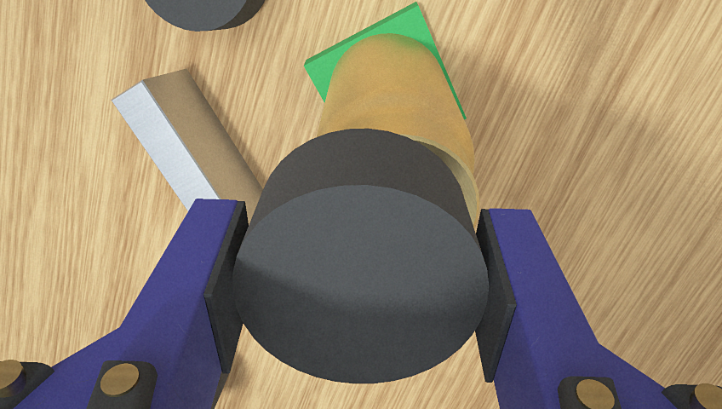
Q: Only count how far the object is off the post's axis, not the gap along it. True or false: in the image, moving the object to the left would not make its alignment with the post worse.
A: False
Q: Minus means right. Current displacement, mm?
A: 8.4 mm
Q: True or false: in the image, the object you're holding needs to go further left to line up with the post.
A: False
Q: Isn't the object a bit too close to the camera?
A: Yes
